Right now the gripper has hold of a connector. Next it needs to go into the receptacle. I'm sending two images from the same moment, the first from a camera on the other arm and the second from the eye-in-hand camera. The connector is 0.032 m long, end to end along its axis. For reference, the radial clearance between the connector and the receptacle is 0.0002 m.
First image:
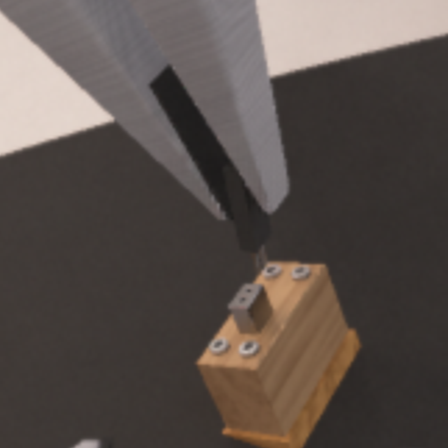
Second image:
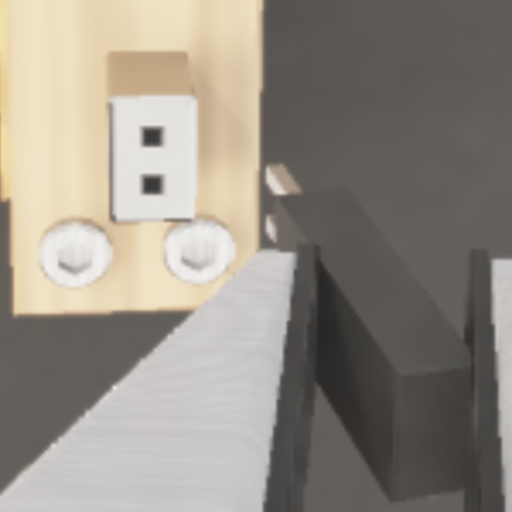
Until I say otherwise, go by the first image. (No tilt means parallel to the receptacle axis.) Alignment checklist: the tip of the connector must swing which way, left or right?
right
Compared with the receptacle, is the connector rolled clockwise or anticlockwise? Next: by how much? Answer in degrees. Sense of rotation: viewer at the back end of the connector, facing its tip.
anticlockwise, 1°
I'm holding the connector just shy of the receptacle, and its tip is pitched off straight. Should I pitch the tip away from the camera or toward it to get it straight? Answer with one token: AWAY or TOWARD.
TOWARD
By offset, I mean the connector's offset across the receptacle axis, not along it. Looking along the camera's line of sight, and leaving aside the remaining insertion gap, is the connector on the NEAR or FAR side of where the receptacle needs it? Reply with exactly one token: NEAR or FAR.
NEAR
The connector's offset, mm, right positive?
6 mm
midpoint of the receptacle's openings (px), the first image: [245, 294]
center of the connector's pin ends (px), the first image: [262, 269]
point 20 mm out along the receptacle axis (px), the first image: [218, 229]
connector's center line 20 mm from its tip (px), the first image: [248, 201]
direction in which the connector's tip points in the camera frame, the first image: [0.13, 0.71, 0.69]
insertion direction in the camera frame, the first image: [0.28, 0.73, 0.62]
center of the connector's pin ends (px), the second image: [274, 197]
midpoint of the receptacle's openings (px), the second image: [152, 162]
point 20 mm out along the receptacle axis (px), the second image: [168, 295]
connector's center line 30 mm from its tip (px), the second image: [425, 419]
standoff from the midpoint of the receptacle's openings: 8 mm
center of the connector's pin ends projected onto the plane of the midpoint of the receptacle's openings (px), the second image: [262, 150]
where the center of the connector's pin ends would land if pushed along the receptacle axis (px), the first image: [272, 294]
